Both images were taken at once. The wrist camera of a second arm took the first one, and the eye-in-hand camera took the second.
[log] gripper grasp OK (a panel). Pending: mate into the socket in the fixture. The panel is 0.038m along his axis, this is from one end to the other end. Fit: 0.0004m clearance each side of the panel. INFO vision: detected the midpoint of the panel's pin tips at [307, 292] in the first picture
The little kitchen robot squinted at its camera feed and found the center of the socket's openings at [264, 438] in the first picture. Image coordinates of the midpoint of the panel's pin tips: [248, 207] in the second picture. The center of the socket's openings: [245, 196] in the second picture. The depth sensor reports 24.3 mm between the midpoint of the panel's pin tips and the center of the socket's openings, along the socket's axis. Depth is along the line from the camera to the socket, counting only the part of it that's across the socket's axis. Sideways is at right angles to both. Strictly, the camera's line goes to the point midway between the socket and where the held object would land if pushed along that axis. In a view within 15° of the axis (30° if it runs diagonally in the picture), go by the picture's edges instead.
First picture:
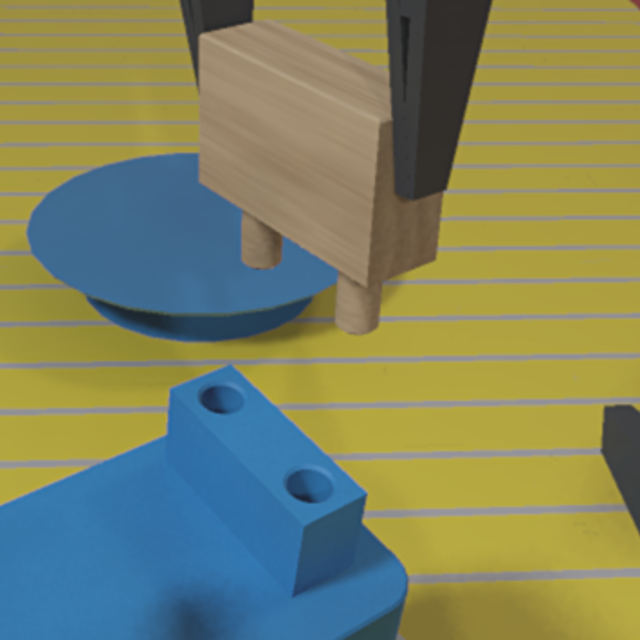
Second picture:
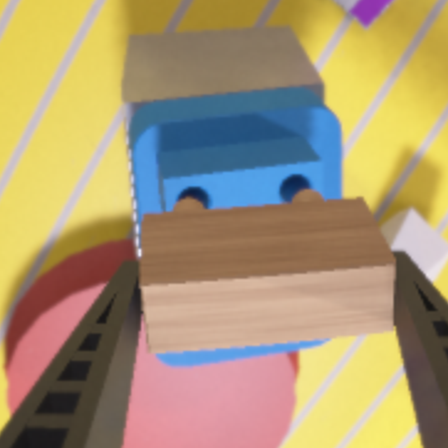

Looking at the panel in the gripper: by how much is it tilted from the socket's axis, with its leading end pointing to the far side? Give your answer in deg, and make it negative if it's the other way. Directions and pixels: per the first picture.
-4

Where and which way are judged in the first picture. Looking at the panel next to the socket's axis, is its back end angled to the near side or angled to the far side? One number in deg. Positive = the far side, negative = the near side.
4

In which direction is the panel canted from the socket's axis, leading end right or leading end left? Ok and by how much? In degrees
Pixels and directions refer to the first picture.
Right, 5°

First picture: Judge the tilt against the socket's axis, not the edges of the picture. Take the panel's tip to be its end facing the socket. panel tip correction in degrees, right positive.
-5

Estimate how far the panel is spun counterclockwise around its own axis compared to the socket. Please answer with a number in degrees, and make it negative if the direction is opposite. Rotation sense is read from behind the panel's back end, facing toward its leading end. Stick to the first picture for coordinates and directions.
0

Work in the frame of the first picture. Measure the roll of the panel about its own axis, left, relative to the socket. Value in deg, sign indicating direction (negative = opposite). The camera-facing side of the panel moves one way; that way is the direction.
0

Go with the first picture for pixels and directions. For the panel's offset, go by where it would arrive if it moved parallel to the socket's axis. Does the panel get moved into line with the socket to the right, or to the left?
left

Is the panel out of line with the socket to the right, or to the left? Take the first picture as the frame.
right

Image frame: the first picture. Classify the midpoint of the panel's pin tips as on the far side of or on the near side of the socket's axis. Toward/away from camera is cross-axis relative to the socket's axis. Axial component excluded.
Far side

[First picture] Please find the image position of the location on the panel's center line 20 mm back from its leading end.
[312, 179]

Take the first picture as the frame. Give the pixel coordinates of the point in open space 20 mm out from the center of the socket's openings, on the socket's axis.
[277, 343]

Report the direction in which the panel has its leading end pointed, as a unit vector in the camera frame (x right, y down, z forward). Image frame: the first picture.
[-0.03, 0.88, 0.48]

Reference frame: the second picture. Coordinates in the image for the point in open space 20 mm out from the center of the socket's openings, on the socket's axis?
[264, 234]

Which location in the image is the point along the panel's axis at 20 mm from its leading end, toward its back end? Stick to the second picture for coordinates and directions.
[259, 255]

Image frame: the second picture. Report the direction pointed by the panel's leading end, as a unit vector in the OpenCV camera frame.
[-0.11, -0.35, 0.93]

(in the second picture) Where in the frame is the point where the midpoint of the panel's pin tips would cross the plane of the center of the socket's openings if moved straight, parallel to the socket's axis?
[226, 163]

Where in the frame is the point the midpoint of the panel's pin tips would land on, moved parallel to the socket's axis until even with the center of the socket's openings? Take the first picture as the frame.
[290, 406]
